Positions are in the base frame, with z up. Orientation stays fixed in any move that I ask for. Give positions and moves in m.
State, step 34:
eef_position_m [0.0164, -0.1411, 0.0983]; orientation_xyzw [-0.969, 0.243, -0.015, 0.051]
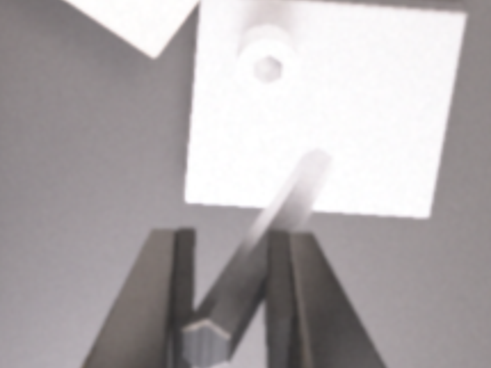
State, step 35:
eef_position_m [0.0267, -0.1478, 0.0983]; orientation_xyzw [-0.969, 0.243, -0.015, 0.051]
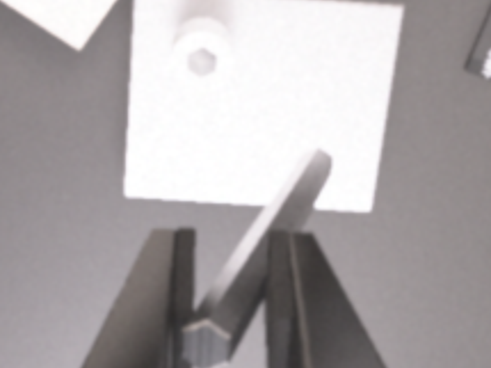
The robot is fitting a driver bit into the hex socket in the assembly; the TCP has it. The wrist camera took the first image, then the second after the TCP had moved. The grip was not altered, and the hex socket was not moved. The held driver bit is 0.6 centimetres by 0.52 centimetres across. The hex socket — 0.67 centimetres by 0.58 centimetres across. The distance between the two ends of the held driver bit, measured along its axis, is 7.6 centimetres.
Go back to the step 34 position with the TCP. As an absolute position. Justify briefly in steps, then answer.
Now at [0.0267, -0.1478, 0.0983]
Move by [-0.0103, 0.0067, 0.0000]
x: 0.0267 - 0.0103 = 0.0164
y: -0.1478 + 0.0067 = -0.1411
z: 0.0983 + 0.0000 = 0.0983
So: [0.0164, -0.1411, 0.0983]
